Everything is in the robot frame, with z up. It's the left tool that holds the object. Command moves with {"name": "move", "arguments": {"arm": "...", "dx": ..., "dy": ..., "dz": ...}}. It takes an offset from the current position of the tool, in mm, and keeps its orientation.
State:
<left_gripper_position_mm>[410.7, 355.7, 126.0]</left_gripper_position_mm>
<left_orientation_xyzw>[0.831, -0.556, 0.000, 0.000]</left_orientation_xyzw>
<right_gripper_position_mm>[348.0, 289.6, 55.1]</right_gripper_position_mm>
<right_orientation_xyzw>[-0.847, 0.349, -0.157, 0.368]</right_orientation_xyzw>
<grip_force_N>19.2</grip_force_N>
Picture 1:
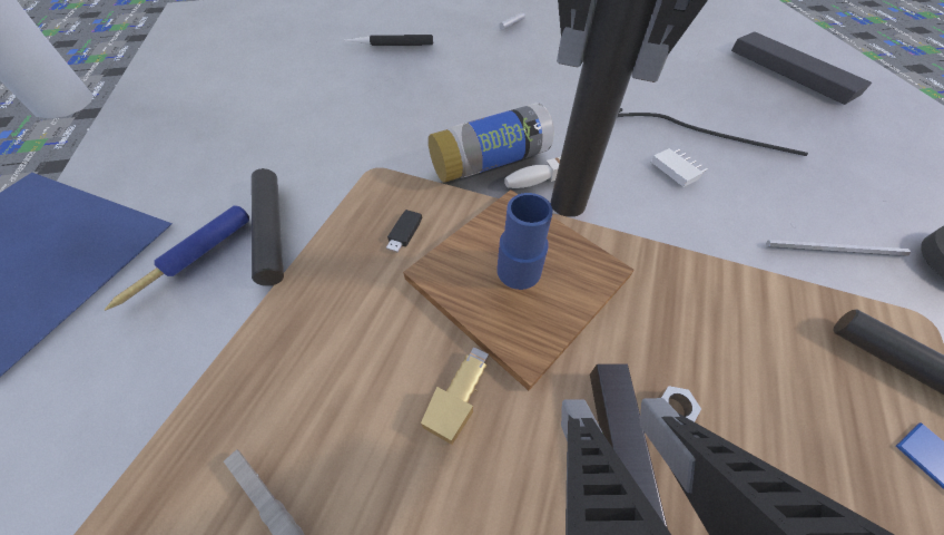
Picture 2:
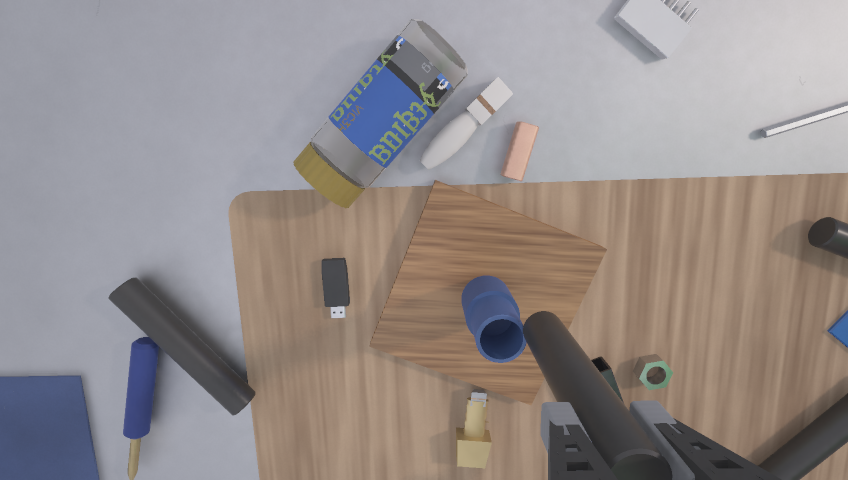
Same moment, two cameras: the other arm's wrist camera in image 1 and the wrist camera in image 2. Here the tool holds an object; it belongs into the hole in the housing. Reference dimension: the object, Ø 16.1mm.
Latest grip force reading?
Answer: 19.2 N
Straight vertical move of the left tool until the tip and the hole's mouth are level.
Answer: {"name": "move", "arguments": {"arm": "left", "dx": 0.0, "dy": 0.0, "dz": -3.0}}
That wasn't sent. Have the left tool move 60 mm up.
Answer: {"name": "move", "arguments": {"arm": "left", "dx": 0.0, "dy": 0.0, "dz": 60.0}}
